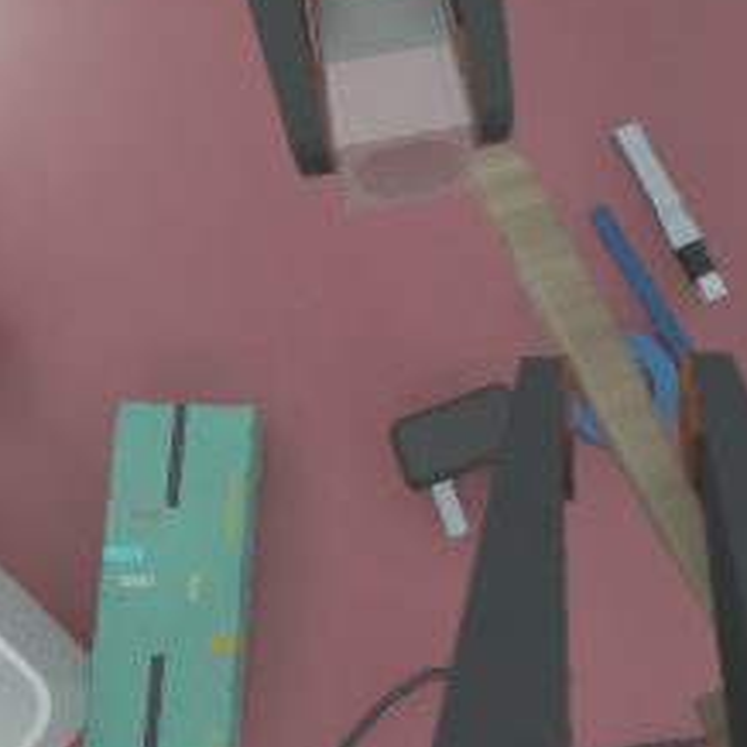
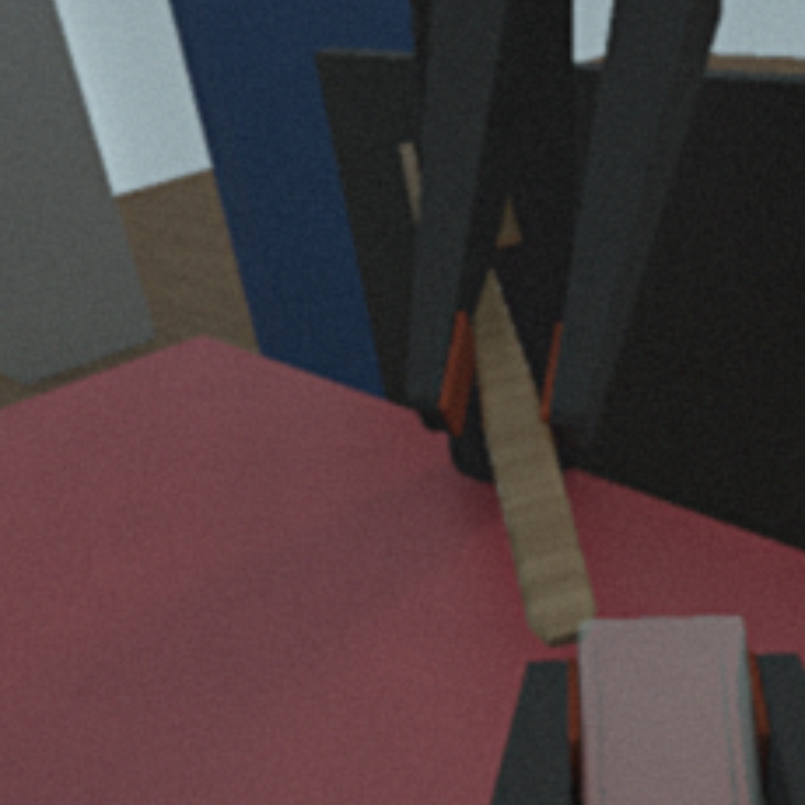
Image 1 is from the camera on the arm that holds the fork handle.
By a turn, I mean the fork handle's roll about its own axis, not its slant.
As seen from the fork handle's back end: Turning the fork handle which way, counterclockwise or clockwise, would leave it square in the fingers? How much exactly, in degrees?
counterclockwise, 9°
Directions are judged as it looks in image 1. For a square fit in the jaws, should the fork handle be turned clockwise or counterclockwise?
counterclockwise
